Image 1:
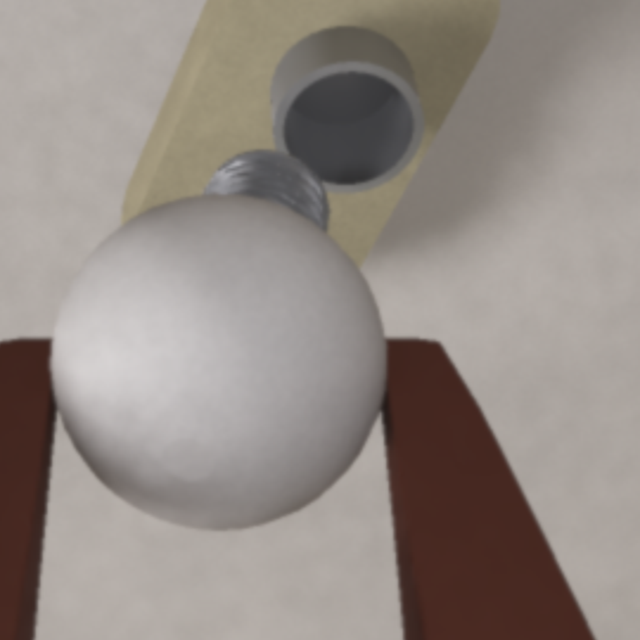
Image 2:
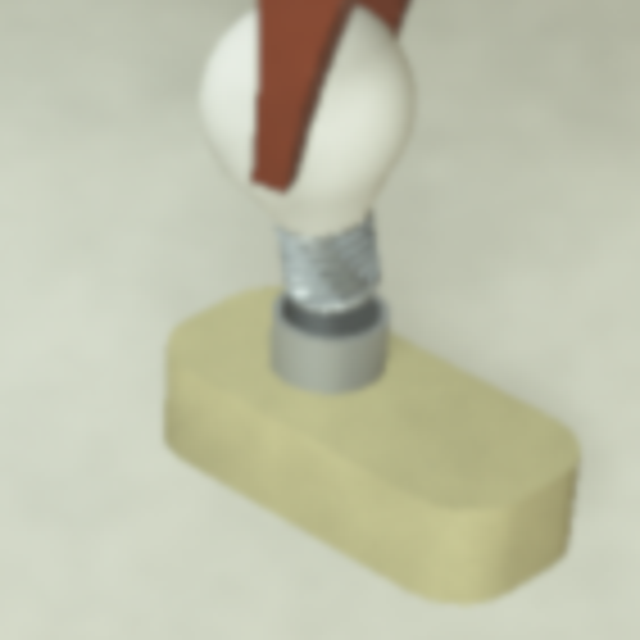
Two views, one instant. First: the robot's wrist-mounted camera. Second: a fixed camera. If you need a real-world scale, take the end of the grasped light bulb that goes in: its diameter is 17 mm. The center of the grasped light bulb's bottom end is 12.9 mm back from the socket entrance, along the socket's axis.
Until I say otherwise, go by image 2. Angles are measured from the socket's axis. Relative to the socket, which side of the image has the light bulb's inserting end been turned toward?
Right
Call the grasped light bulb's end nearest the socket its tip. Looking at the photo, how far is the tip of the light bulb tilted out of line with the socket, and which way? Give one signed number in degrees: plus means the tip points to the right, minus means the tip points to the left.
10°
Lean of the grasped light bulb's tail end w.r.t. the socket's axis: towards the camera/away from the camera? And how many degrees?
Towards, 7°
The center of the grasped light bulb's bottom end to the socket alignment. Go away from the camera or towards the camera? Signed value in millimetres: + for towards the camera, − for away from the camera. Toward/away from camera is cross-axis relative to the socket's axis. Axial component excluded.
-12
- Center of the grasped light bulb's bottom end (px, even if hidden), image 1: (266, 205)
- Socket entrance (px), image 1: (348, 129)
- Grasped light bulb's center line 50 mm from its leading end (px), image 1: (199, 425)
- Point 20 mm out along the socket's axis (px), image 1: (361, 210)
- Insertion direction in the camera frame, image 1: [0.00, -0.58, 0.81]
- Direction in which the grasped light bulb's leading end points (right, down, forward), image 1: [0.16, -0.47, 0.87]
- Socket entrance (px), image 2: (331, 310)
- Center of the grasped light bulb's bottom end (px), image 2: (333, 284)
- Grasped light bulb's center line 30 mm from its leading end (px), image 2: (313, 142)
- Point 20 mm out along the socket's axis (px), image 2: (338, 212)
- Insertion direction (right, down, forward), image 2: [0.02, 0.80, 0.60]
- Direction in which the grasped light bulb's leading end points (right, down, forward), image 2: [0.20, 0.72, 0.66]
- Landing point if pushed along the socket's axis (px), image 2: (328, 347)
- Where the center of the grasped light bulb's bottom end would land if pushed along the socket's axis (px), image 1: (264, 154)
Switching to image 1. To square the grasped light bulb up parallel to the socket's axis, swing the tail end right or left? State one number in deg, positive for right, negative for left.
+9
